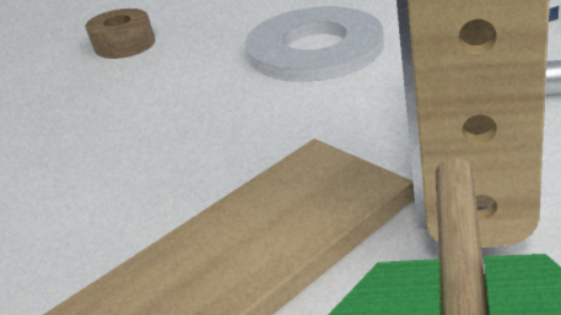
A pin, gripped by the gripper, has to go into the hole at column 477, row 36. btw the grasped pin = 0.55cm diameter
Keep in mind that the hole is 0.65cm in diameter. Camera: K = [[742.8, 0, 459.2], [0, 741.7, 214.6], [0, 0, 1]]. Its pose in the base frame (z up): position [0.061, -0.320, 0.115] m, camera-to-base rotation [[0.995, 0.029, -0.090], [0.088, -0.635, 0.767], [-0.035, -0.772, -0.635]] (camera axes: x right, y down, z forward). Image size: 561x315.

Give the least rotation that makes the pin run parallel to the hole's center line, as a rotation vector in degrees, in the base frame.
[-3, 0, 0]
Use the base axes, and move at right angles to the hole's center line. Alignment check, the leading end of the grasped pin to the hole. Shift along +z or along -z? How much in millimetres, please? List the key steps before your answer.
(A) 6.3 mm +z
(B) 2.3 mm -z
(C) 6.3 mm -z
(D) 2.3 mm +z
Move right ≈ 5.9 mm, along [0.99, 0.14, 0.06]
Move to the far side ≈ -5.9 mm, along [0.06, 0.01, -1.00]
z: 5.9 × 0.06 + -5.9 × -1.0 = 6.3 mm
Final answer: A
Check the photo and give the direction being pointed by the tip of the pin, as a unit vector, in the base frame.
[-0.14, 0.99, 0.05]
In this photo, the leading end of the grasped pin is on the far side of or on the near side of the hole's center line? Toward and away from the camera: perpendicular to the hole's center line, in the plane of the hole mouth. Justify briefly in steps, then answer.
Tip at (454, 173), hole at (477, 36)
Gap along the axis ≈ 30.6 mm
Pushed straight in, it lands at (447, 71)
Its miss has a component of 30.7 px to the far side
Scale that way ≈ 5.21 px/mm
Offset = 30.7 / 5.21 = 5.9 mm
Final answer: Far side
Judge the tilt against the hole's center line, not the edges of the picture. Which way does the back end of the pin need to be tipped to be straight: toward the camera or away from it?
The back end needs to be tipped toward the camera.
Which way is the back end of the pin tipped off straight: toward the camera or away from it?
The back end is tipped away from the camera.
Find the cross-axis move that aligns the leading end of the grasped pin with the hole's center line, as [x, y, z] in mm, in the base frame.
[5.5, 0.8, 6.3]
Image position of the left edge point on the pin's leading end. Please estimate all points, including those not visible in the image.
(435, 175)
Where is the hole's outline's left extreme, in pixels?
(458, 39)
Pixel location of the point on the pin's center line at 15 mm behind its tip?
(459, 245)
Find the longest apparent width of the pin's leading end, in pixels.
38 px
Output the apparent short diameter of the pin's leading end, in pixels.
29 px
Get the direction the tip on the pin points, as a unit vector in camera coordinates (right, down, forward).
[-0.05, -0.67, 0.74]
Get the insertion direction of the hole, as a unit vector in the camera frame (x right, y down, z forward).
[-0.05, -0.63, 0.77]
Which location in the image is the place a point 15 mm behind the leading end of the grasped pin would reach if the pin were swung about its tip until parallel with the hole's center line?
(459, 241)
